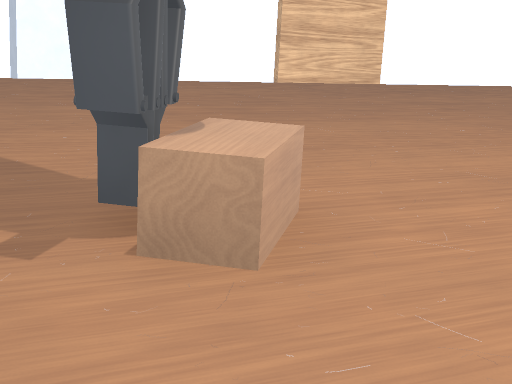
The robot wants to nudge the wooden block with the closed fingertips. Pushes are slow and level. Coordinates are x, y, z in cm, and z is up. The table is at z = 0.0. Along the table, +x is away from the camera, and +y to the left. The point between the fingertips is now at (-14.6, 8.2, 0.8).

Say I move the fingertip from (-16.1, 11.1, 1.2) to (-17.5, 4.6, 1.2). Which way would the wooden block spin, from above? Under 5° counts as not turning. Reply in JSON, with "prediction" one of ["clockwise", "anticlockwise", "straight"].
{"prediction": "anticlockwise"}
